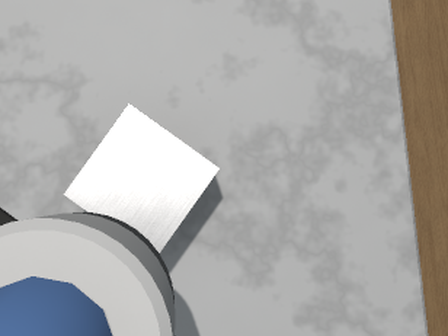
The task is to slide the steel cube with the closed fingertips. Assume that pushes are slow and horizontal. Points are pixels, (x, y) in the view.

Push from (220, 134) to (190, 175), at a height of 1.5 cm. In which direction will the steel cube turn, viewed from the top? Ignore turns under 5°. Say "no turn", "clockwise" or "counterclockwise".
clockwise
